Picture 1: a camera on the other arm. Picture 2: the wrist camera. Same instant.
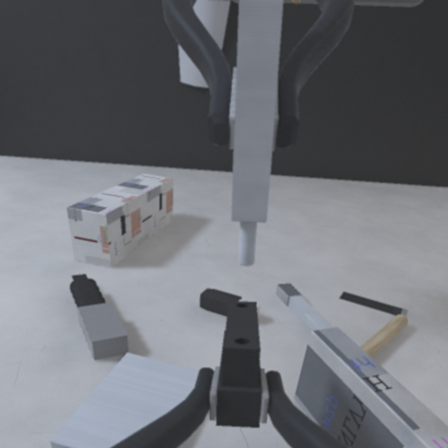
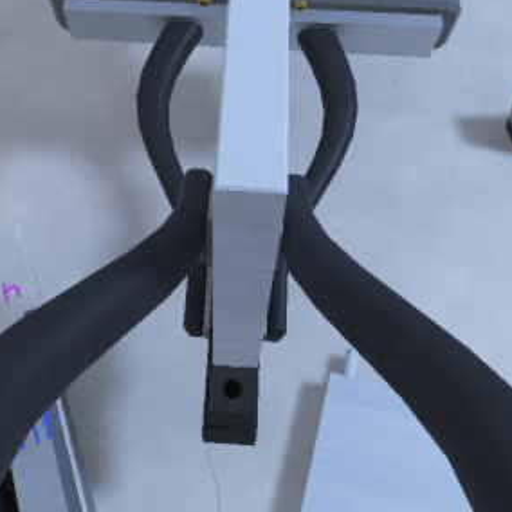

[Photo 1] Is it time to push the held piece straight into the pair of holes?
Yes. It's lined up and straight, so push it straight in.
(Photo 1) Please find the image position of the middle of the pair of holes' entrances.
(242, 321)
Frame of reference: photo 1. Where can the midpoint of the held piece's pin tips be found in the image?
(246, 252)
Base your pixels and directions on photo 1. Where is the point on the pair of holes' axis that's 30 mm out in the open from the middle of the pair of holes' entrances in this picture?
(247, 232)
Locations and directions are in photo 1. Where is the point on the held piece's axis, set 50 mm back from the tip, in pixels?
(256, 64)
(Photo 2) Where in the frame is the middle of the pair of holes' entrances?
(235, 320)
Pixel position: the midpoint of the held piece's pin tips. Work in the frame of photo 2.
(238, 283)
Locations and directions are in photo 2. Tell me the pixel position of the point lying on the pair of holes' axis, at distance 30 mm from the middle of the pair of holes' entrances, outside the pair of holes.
(239, 272)
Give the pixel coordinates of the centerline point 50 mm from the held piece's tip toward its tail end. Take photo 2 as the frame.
(247, 168)
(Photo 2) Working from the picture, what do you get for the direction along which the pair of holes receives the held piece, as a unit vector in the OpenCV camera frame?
[0.00, 0.58, 0.82]
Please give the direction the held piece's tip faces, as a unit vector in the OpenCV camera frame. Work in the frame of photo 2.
[0.00, 0.58, 0.82]
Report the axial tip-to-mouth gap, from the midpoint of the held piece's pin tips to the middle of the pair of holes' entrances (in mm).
23.7 mm
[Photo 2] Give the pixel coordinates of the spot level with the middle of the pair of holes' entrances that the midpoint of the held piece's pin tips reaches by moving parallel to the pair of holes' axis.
(235, 320)
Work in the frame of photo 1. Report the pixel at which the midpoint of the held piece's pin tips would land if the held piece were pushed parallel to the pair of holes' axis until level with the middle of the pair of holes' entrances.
(242, 321)
